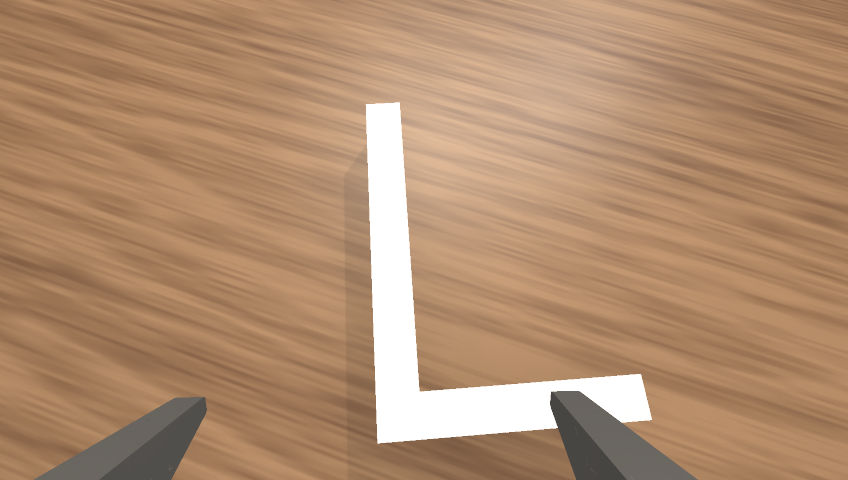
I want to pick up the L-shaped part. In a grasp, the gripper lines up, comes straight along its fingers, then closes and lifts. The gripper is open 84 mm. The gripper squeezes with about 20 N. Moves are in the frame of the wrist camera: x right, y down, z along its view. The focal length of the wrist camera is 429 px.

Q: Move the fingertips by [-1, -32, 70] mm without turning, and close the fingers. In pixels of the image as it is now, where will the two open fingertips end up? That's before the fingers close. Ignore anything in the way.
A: [291, 258] and [497, 256]

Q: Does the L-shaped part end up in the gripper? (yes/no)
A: no

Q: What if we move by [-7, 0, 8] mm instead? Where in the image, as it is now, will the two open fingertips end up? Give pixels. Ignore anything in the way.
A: [196, 391] and [515, 386]

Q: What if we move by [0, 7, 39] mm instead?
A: [265, 379] and [516, 375]

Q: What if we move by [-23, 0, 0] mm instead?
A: [109, 403] and [455, 397]
